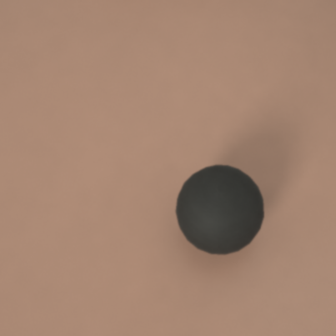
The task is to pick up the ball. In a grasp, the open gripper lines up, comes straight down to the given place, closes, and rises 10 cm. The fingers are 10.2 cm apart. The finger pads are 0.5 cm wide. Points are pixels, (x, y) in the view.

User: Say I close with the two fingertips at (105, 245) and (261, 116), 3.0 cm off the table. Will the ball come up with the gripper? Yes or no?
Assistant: No
